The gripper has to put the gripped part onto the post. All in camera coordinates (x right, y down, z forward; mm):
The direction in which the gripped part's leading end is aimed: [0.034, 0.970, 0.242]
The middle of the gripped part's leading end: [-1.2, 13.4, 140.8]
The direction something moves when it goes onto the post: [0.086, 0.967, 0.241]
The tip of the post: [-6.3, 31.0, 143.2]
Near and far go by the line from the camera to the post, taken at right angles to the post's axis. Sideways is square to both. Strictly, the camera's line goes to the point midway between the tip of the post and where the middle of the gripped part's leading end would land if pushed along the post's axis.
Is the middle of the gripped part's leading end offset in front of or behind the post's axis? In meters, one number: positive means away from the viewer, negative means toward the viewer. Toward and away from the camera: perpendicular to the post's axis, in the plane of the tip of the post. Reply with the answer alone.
0.0015
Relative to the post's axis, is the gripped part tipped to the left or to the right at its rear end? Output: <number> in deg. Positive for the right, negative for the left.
3.0
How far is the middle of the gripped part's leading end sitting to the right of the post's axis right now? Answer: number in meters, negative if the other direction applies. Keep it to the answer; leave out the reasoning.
0.0067
